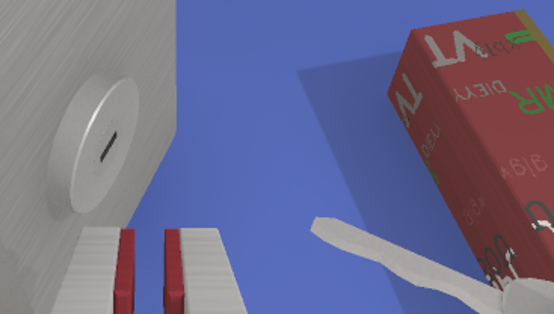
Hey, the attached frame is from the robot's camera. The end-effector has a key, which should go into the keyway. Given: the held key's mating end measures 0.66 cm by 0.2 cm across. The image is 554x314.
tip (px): (313, 223)
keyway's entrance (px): (108, 146)
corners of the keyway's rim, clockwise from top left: (116, 129), (117, 136), (100, 164), (99, 157)
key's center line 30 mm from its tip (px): (483, 299)
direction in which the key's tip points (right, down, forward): [-0.87, -0.35, 0.35]
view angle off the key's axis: 85 deg
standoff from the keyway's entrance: 42.0 mm
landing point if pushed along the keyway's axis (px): (108, 146)
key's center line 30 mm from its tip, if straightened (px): (484, 288)

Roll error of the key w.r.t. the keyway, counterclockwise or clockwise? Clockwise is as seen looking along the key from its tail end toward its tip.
clockwise

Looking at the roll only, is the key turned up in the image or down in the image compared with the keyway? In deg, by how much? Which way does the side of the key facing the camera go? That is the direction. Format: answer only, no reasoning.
up, 30 deg

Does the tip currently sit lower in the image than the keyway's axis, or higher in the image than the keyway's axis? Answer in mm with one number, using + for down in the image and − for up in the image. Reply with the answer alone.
-0.1

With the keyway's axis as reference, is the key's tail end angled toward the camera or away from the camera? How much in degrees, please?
toward, 4 deg

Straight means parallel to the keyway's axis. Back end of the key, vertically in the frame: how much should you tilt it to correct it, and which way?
3°, up

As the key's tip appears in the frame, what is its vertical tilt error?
Tip tilted up

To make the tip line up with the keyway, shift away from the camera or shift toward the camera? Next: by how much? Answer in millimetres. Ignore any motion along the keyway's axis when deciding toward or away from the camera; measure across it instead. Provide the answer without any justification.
away, 0.1 mm
